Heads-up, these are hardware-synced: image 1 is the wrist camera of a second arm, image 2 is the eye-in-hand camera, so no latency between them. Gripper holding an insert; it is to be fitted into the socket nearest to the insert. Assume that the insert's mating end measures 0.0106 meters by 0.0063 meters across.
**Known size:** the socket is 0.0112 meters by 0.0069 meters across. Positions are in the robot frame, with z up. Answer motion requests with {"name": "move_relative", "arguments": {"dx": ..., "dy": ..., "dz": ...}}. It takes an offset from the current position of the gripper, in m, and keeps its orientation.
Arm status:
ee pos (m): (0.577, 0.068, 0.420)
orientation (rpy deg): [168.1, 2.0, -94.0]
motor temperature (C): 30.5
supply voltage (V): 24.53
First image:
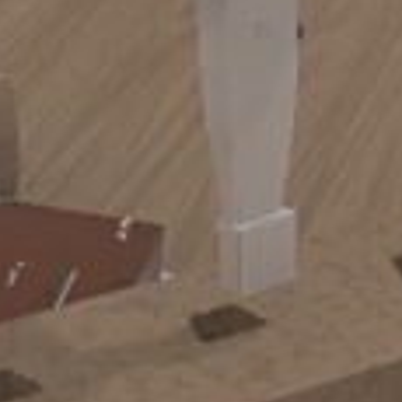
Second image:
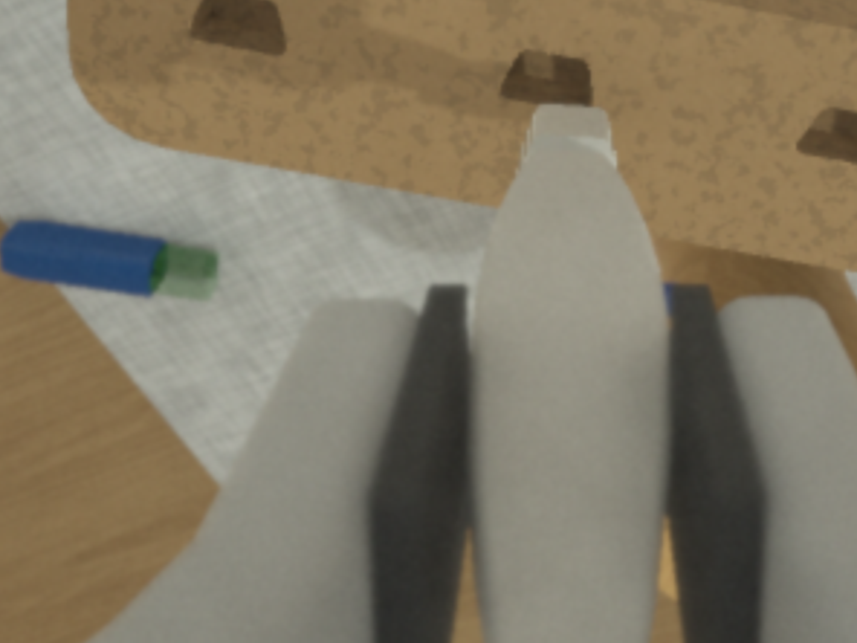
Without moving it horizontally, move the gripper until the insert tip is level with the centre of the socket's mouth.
{"name": "move_relative", "arguments": {"dx": 0.000, "dy": 0.000, "dz": -0.006}}

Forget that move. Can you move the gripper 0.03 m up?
{"name": "move_relative", "arguments": {"dx": 0.000, "dy": 0.000, "dz": 0.030}}
